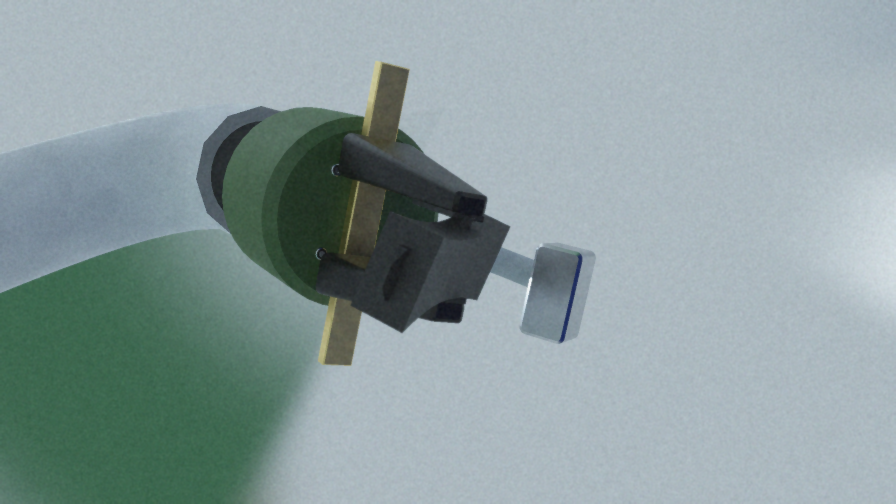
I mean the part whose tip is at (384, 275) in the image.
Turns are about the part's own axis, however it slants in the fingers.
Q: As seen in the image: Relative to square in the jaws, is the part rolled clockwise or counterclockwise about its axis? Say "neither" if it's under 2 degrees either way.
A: clockwise
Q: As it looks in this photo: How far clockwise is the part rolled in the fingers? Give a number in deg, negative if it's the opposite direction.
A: 12
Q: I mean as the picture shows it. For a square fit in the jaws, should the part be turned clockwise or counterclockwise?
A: counterclockwise
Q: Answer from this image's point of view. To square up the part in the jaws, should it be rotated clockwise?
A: no
